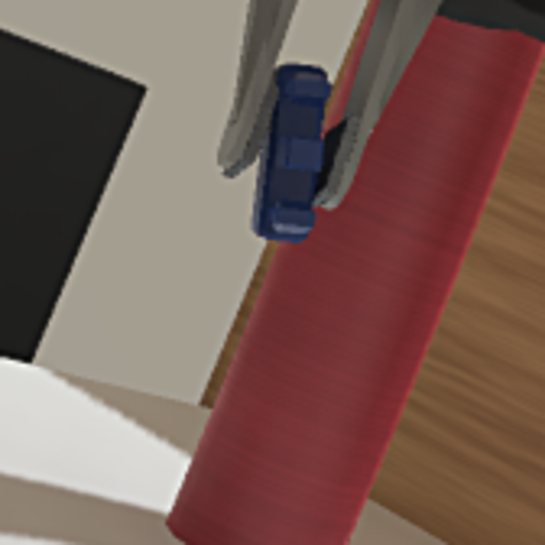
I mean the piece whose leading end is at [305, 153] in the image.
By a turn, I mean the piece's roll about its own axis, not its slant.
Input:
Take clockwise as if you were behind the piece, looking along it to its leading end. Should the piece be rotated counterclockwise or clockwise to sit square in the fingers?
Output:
Counterclockwise
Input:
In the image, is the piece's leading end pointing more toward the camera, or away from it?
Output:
Toward
